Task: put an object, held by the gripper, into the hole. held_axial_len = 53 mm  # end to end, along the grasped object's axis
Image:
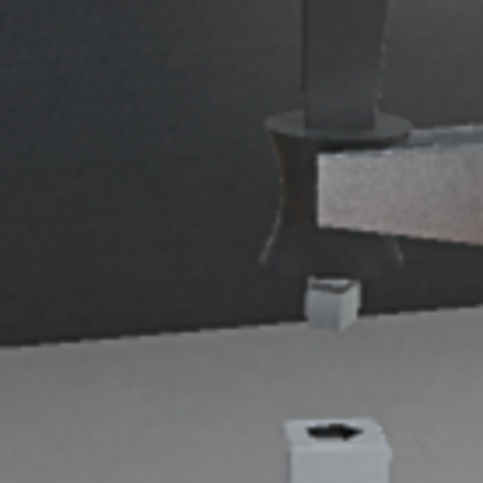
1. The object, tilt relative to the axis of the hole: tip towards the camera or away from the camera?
Away

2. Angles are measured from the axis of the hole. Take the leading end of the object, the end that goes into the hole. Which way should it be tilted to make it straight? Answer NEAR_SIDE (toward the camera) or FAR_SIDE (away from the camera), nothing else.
NEAR_SIDE

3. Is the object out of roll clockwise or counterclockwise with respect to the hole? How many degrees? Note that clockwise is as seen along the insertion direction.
Can't tell exactly from this view: somewhere between 18.0° clockwise and 13.0° counterclockwise. A closer look or another angle would help.

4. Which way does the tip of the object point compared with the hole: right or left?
Left

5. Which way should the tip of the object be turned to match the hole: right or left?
Right

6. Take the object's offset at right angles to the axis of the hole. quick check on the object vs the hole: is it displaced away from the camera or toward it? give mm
away from the camera, 2.1 mm

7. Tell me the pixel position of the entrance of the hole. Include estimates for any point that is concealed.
[333, 431]

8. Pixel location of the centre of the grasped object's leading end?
[329, 320]

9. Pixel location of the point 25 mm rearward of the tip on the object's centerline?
[343, 42]

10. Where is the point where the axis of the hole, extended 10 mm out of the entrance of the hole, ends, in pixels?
[334, 319]

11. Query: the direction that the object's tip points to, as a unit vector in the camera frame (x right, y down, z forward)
[-0.05, 0.89, 0.46]

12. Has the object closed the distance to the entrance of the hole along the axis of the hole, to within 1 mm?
No

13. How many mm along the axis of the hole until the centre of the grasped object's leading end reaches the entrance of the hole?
9.4 mm

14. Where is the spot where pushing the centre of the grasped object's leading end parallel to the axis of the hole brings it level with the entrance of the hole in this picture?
[329, 424]

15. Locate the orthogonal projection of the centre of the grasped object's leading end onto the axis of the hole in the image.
[334, 325]
